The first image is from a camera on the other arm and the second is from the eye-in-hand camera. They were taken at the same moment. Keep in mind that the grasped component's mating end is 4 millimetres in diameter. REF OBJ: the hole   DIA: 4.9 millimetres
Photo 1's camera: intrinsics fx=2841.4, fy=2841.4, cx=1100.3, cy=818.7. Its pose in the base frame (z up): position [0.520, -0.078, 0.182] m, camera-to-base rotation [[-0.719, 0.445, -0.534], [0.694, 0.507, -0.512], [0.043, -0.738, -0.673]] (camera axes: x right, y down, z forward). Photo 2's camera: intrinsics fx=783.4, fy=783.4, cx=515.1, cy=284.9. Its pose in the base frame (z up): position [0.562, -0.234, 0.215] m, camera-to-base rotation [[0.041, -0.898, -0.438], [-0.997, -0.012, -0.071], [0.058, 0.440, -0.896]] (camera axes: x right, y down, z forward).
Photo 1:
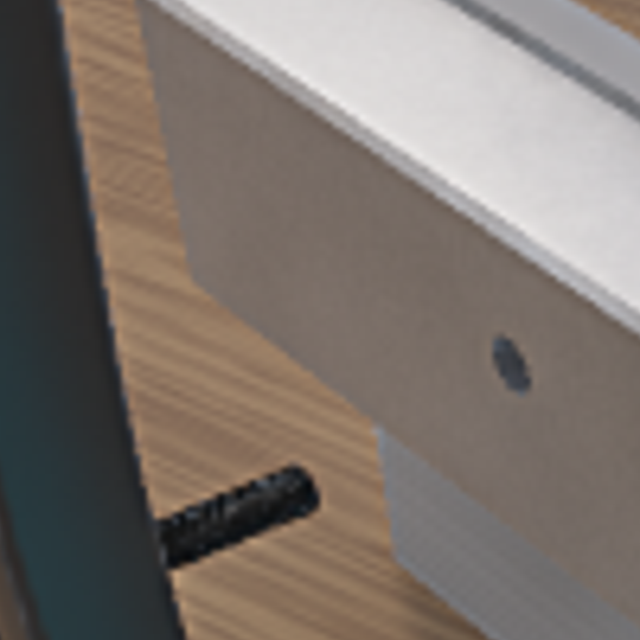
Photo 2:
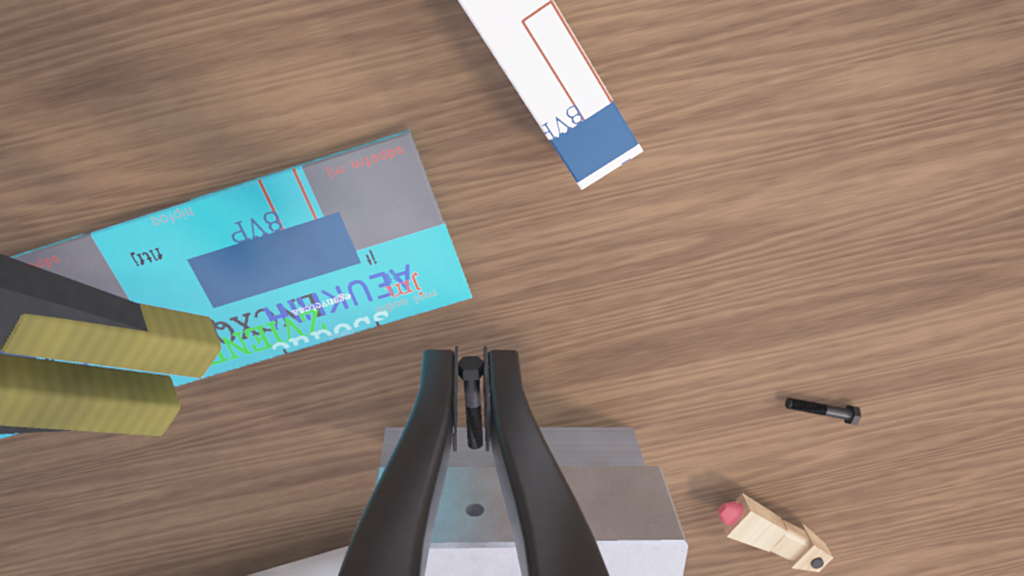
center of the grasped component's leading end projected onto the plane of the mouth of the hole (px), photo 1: (515, 395)

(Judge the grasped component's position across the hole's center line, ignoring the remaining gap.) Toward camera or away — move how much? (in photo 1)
1.6 mm toward the camera.

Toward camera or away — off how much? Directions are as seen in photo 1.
1.6 mm away from the camera.

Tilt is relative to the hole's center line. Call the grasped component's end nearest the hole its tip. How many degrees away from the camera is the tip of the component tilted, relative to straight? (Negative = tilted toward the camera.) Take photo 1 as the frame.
6°

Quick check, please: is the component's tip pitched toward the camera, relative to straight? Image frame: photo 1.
No
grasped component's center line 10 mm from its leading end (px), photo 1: (188, 536)
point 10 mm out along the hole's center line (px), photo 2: (475, 479)
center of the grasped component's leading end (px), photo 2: (475, 444)
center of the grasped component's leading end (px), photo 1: (305, 488)
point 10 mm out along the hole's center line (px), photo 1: (400, 413)
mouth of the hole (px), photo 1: (510, 365)
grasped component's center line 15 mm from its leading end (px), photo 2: (472, 397)
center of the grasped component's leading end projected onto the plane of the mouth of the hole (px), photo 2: (474, 502)

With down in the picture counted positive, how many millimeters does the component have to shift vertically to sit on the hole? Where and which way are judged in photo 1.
-2.2 mm

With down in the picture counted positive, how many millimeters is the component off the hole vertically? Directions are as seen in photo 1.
2.2 mm
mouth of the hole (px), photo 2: (474, 509)

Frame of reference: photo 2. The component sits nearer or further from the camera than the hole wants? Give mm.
Further, 2.7 mm.
